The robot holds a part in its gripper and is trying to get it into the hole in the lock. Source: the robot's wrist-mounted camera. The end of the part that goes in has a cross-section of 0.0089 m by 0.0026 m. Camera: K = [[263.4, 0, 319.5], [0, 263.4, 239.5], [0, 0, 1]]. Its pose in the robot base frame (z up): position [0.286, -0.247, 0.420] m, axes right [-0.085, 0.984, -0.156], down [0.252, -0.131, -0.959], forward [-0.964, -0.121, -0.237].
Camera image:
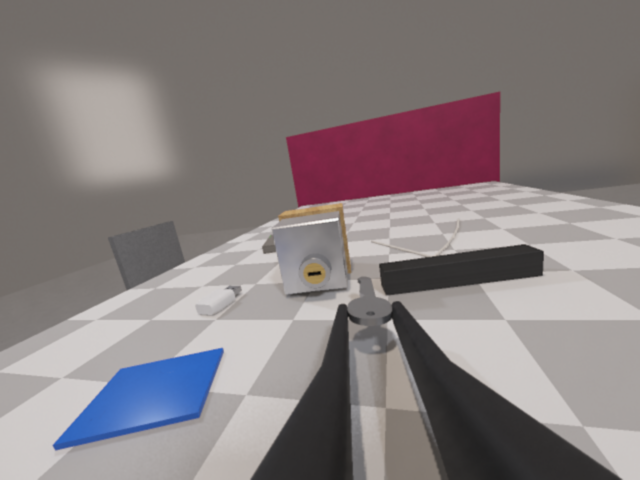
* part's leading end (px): [363, 278]
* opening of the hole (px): [314, 273]
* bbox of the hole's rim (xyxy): [307, 270, 321, 276]
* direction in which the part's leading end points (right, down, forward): [0.09, -0.25, 0.97]
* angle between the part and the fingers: 7 deg
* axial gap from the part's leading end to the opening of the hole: 7 mm
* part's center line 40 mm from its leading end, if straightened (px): [369, 311]
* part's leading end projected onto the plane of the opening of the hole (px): [362, 274]
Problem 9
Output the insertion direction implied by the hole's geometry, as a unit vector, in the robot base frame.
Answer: [-1.00, 0.00, 0.00]
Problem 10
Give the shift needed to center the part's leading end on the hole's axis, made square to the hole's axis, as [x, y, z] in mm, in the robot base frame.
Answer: [0.0, -31.1, 4.1]
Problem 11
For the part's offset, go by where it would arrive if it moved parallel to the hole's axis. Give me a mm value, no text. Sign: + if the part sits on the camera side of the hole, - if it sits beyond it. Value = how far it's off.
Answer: 2
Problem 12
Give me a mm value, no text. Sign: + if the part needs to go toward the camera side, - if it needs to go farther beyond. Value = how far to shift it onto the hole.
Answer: -2
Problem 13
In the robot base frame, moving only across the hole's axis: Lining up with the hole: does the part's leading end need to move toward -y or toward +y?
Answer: -y
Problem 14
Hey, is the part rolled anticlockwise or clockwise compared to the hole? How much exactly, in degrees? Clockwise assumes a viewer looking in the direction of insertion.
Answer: clockwise, 4 deg
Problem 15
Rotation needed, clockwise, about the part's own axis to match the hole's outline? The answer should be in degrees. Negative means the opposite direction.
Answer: -4
